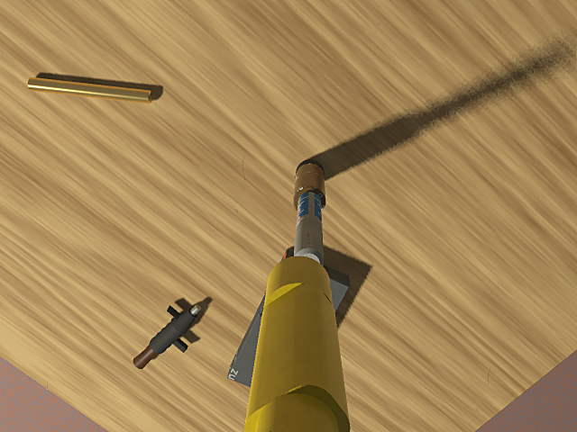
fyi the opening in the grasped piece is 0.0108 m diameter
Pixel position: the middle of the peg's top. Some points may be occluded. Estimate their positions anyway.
(308, 263)

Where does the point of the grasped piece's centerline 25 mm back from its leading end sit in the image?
(298, 323)

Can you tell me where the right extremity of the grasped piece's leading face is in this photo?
(330, 286)

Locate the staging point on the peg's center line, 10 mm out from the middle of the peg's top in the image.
(308, 276)

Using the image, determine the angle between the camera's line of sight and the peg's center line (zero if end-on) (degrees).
24

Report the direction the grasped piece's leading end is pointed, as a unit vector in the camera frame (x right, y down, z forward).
[0.02, -0.26, 0.97]

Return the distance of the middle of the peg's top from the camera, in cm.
18.6 cm

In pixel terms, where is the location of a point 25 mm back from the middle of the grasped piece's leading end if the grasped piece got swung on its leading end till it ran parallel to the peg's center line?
(296, 329)

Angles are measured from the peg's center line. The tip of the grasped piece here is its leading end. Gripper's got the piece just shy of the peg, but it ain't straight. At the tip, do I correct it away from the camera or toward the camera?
Toward

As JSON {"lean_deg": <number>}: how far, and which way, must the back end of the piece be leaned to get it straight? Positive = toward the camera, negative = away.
{"lean_deg": -4}

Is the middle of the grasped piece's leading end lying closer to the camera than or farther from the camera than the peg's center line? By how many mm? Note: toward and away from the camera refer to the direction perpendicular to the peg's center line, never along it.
3 mm closer

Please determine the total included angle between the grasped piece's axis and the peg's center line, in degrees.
4
